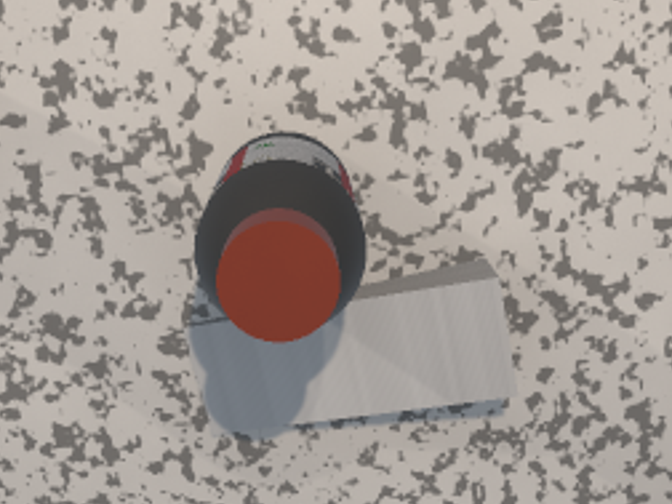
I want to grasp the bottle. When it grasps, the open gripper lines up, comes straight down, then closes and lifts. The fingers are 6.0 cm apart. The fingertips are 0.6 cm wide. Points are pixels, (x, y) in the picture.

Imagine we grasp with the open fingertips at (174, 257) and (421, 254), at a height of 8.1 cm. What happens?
It's held firmly, and lifts cleanly.
